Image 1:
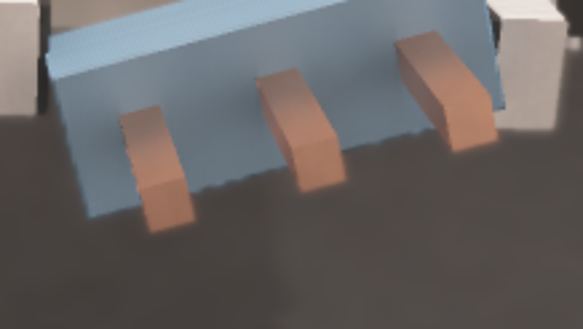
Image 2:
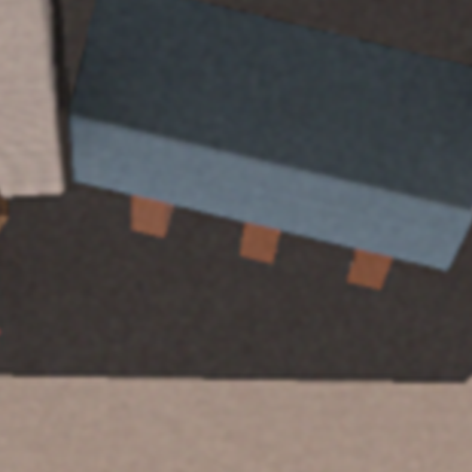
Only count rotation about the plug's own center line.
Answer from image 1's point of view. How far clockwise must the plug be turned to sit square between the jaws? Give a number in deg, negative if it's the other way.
17

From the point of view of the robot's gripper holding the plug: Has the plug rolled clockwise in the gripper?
Yes
